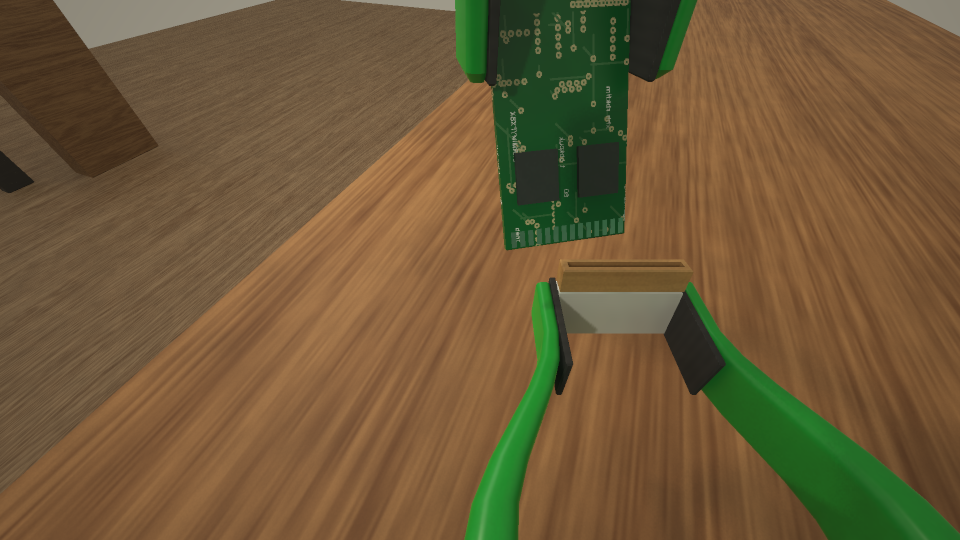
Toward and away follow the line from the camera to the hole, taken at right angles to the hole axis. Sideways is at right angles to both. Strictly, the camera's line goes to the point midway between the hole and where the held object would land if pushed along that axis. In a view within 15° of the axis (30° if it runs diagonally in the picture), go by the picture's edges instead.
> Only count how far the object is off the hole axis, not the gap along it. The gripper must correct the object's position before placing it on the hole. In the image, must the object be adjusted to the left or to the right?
To the right

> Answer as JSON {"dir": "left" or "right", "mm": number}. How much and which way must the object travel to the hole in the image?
{"dir": "right", "mm": 15.0}

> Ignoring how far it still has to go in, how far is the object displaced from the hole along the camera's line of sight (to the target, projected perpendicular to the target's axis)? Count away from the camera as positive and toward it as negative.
-9.0 mm

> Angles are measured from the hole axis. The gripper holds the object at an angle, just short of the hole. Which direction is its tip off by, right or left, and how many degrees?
Right, 13 degrees

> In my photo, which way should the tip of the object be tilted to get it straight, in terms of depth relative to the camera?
Away from the camera
